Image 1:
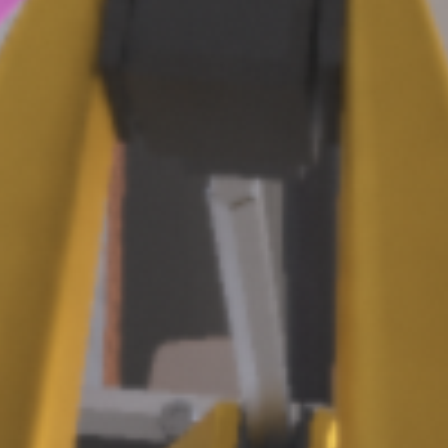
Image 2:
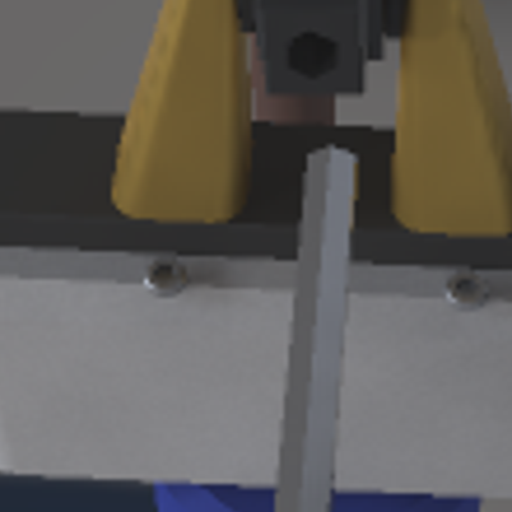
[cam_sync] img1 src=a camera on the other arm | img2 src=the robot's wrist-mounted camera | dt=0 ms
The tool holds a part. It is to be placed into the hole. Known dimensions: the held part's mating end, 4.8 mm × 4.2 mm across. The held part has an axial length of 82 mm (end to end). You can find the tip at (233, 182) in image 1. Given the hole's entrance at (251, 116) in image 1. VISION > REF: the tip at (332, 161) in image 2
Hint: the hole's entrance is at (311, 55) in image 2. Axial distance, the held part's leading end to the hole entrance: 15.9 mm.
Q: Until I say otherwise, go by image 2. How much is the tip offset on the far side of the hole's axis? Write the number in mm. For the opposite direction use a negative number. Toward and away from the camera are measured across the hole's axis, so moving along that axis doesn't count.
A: -0.7

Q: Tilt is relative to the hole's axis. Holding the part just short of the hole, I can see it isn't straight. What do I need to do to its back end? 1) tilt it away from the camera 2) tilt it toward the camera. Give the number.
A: 2

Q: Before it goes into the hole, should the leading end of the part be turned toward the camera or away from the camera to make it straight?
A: away

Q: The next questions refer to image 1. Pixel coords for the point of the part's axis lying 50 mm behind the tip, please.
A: (272, 437)

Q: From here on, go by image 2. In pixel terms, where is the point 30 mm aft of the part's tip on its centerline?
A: (307, 455)

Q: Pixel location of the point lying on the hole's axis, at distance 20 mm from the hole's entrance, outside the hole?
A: (296, 194)

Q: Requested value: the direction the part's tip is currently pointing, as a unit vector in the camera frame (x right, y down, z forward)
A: [0.05, -0.83, 0.56]

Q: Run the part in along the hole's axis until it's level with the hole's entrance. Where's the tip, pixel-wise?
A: (342, 52)

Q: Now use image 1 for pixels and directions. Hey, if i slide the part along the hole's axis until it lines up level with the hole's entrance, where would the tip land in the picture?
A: (215, 110)

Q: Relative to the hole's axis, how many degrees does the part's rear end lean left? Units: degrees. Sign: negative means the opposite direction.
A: 3

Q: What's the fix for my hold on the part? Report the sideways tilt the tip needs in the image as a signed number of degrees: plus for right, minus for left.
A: -3°
